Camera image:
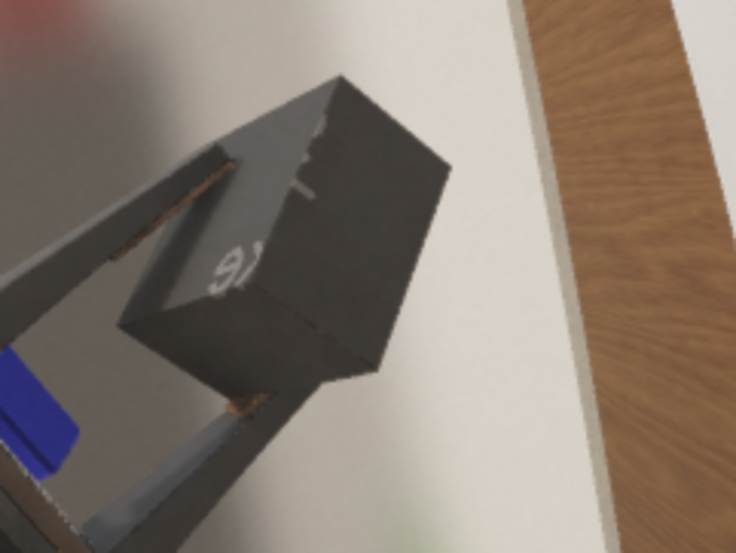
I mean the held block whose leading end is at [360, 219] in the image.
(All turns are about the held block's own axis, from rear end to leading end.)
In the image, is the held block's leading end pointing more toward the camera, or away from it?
toward
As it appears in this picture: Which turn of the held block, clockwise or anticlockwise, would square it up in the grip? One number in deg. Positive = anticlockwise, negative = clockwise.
-19
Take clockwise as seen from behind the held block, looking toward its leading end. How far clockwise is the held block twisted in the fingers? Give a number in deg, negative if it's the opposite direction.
19
